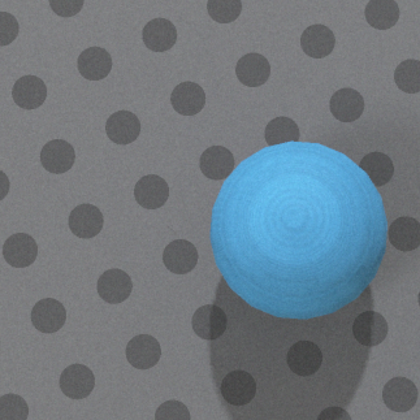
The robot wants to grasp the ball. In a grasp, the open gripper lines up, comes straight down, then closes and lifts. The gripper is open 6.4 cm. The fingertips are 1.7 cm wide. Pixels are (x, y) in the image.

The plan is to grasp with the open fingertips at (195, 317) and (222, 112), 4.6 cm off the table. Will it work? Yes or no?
No
